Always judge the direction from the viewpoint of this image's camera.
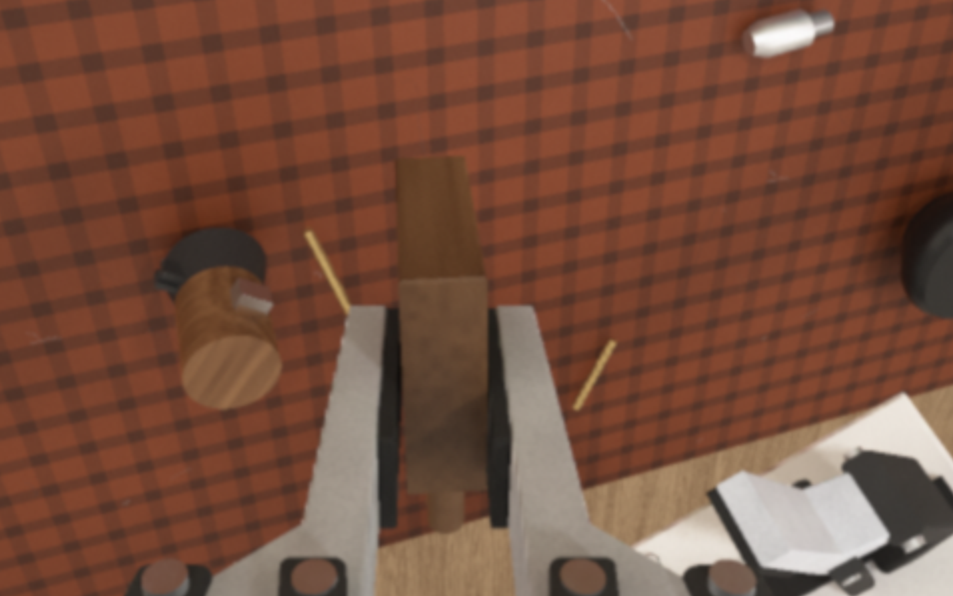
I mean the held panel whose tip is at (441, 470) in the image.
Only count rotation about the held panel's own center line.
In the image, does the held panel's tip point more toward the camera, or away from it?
away
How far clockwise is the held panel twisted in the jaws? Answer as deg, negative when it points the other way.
-3
